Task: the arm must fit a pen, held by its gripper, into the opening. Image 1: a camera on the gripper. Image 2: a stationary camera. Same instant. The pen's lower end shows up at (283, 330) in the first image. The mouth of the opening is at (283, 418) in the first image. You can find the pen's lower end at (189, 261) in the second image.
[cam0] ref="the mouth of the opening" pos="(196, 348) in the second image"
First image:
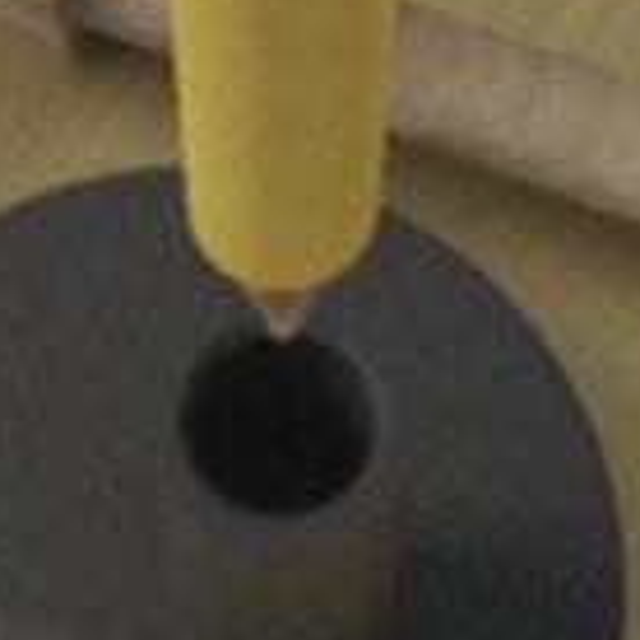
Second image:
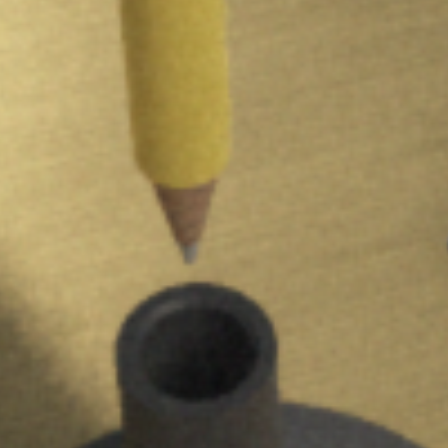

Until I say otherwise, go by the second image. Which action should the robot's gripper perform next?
It's lined up and straight, so guide it straight in.
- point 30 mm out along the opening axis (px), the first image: (283, 236)
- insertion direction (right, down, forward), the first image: [0.00, 0.47, 0.88]
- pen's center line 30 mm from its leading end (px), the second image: (176, 74)
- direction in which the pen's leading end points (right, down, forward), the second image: [-0.06, 0.65, 0.75]
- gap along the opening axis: 16 mm
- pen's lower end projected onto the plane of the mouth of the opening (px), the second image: (196, 348)
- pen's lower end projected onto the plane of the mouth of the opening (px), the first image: (283, 418)
